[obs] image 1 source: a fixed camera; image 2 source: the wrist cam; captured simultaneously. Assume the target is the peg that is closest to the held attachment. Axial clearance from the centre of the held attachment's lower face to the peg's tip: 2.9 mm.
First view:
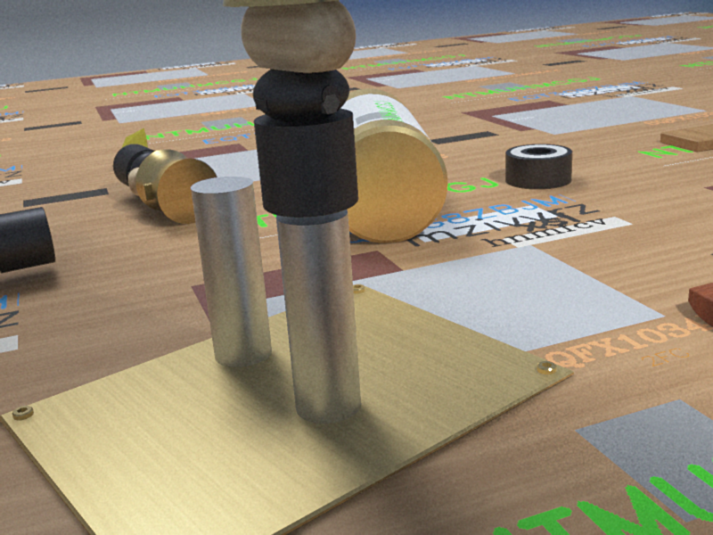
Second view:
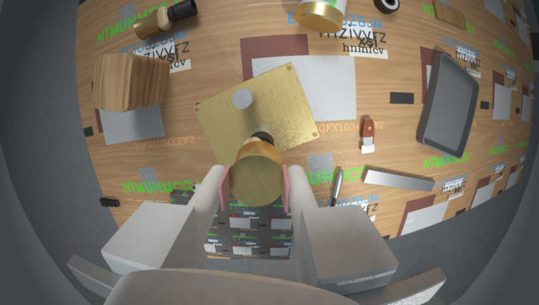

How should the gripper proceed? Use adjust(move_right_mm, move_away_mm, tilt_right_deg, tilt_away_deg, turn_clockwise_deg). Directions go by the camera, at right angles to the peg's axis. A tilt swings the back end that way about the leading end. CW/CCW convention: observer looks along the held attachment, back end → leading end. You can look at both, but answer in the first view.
adjust(0.0, 0.0, 0, 0, 0)
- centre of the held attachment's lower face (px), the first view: (310, 203)
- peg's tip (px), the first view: (311, 214)
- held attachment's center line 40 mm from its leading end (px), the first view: (296, 38)
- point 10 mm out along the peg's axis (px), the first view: (308, 175)
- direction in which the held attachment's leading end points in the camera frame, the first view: [0.06, 0.93, 0.36]
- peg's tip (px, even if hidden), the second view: (261, 142)
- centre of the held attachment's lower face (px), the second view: (261, 143)
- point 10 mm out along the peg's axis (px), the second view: (260, 145)
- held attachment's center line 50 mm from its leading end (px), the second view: (258, 163)
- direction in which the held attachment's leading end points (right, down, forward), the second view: [0.00, -0.32, 0.95]
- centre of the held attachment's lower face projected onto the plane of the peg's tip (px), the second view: (261, 142)
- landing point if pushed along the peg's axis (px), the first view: (311, 214)
